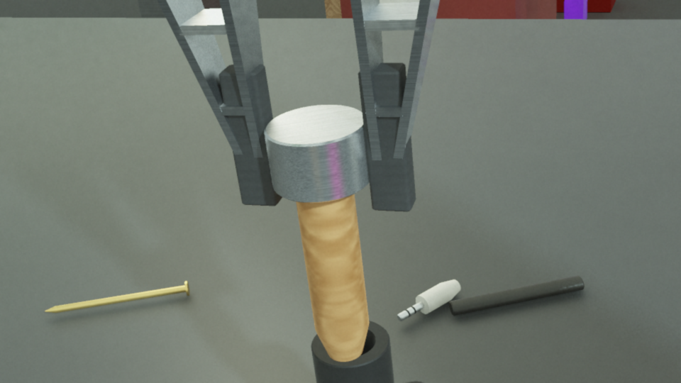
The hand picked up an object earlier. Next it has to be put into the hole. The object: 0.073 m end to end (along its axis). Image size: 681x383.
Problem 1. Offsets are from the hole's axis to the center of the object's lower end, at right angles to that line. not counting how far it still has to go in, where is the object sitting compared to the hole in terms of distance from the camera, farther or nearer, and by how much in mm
nearer, 13 mm
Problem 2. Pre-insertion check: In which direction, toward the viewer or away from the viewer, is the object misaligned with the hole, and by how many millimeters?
Toward the viewer, 13 mm
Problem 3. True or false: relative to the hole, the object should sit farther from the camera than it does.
True
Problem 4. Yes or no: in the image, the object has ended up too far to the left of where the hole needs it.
Yes
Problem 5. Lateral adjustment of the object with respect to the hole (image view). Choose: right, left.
Right
